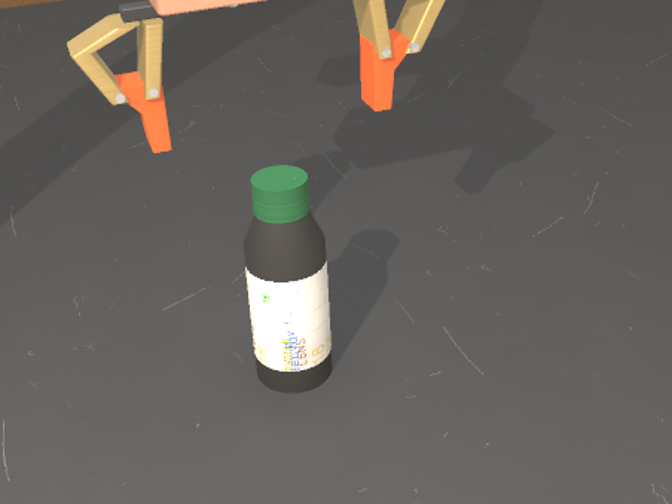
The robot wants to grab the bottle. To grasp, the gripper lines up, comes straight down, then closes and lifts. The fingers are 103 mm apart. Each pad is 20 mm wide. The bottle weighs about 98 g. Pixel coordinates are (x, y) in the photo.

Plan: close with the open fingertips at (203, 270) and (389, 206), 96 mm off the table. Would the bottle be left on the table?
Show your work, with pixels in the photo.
Way in: clear.
The fingers overlap it by 22 mm from their tips.
They meet a corner or a slope.
That's too steep for friction to hold.
Answer: Yes
